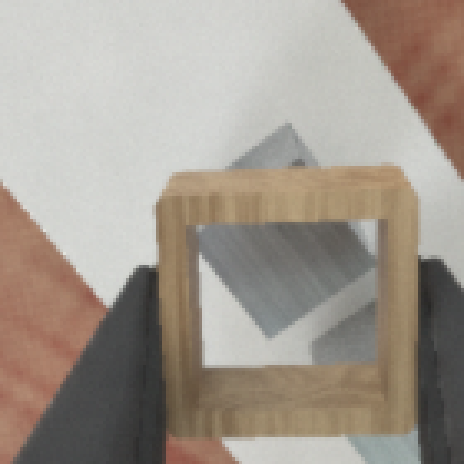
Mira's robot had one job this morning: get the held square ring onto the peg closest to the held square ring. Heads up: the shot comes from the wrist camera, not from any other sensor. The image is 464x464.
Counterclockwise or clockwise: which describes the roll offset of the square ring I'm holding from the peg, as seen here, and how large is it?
Clockwise, 35°.
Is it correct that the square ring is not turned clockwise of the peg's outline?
No
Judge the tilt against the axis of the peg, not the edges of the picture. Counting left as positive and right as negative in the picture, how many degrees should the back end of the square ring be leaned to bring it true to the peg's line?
-2°
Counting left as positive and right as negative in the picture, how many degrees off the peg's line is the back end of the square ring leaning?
2°
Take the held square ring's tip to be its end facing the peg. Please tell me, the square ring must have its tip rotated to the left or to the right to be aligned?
To the left.
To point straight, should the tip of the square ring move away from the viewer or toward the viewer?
toward
